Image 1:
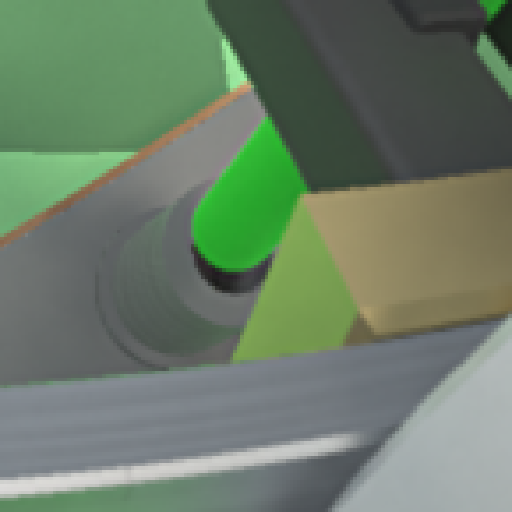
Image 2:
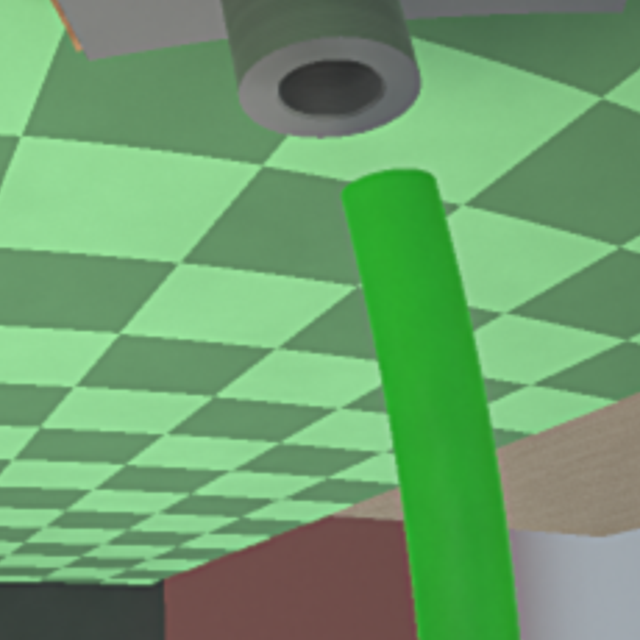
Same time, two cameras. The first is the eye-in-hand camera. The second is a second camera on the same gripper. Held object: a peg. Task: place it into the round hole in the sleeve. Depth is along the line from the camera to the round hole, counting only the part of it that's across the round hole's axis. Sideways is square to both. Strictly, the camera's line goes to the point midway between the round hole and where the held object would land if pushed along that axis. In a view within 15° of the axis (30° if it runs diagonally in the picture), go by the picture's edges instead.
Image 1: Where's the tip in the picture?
(234, 228)

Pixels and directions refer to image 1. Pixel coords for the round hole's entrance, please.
(234, 250)

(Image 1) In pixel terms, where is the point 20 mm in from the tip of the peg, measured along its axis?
(282, 173)

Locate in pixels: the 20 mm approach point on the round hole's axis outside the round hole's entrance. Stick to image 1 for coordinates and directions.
(297, 208)

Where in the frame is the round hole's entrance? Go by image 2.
(330, 91)

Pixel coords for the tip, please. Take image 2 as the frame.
(388, 188)

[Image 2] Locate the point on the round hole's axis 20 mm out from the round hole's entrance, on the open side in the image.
(359, 247)

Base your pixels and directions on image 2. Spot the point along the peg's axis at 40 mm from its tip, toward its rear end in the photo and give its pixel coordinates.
(459, 548)

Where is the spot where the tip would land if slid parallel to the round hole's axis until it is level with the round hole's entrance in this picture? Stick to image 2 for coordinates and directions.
(370, 100)

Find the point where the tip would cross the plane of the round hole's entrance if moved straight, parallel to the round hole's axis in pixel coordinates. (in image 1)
(199, 251)

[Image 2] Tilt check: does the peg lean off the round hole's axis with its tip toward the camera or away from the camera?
toward

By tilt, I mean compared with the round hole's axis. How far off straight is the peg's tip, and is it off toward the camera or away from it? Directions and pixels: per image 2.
6°, toward the camera

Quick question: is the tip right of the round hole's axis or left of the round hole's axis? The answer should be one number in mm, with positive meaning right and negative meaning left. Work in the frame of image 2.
4.3

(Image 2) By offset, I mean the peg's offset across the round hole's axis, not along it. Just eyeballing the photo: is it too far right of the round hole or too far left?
It's too far right.

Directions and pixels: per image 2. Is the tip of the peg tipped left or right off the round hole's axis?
left

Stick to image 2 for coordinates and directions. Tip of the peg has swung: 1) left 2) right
1

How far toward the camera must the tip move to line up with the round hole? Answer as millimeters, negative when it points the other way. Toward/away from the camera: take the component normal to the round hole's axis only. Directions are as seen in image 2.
3.0

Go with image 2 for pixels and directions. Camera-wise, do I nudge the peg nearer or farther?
nearer
